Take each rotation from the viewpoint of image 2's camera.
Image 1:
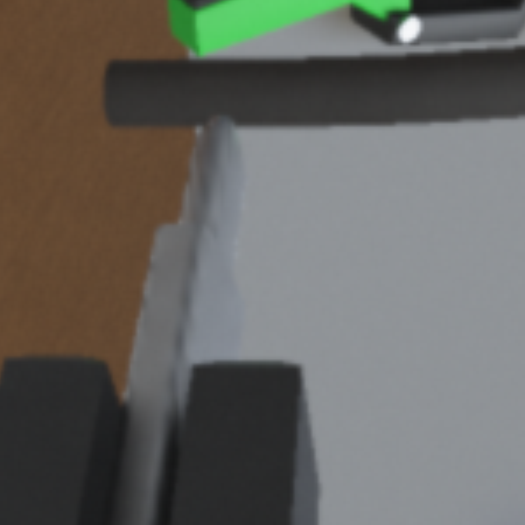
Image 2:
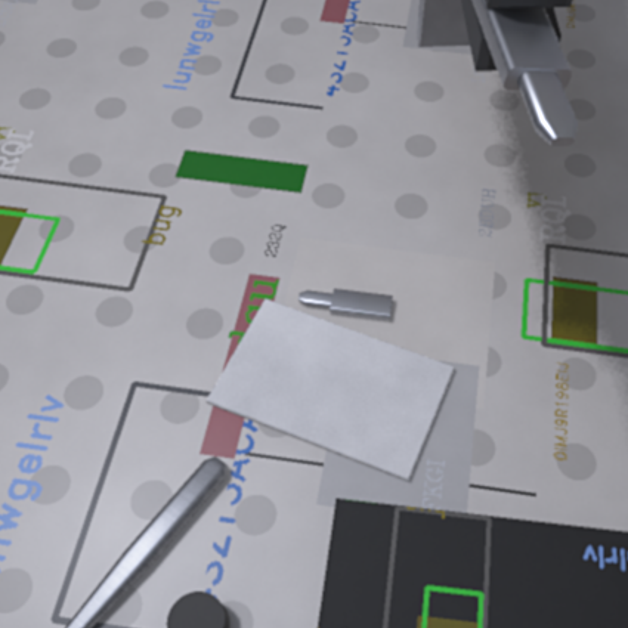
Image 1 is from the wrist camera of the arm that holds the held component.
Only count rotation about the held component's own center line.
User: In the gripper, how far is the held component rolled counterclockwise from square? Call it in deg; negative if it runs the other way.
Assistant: -8.6
